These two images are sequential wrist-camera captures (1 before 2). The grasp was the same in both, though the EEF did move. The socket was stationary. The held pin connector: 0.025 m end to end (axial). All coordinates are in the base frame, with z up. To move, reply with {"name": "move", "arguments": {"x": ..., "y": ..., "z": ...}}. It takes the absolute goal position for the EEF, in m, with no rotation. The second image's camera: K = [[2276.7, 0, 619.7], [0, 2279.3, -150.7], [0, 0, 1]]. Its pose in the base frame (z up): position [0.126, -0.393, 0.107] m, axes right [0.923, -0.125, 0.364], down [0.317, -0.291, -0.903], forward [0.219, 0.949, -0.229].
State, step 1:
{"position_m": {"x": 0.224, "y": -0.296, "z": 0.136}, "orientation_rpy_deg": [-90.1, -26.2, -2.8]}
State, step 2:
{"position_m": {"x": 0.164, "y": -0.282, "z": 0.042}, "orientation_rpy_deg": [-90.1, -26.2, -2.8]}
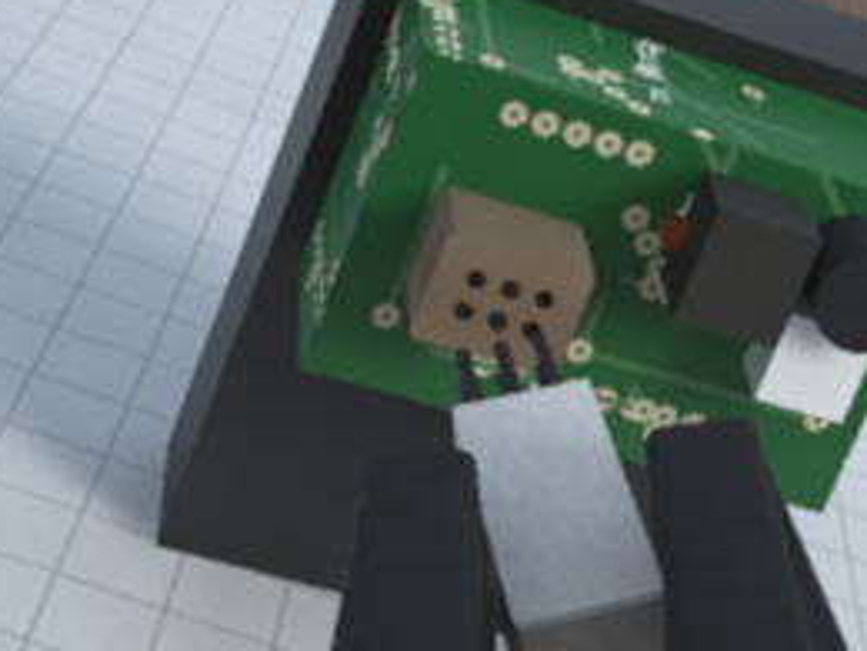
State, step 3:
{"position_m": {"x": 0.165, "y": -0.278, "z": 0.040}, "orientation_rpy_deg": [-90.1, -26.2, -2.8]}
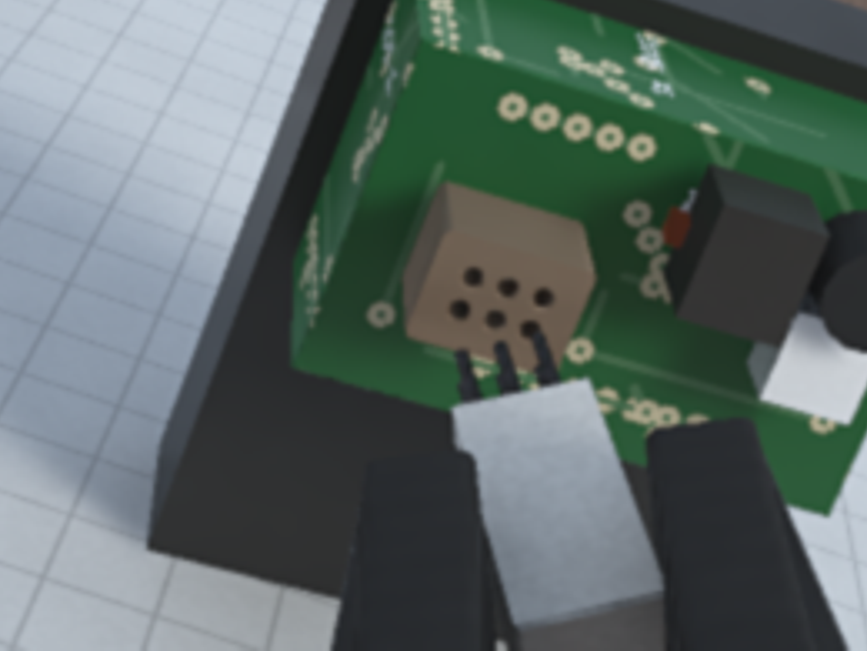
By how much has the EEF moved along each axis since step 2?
{"x": 0.001, "y": 0.004, "z": -0.002}
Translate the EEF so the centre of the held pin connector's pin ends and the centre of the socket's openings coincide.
{"name": "move", "arguments": {"x": 0.165, "y": -0.271, "z": 0.041}}
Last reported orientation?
[-90.1, -26.2, -2.8]
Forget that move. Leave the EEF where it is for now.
{"name": "move", "arguments": {"x": 0.165, "y": -0.278, "z": 0.040}}
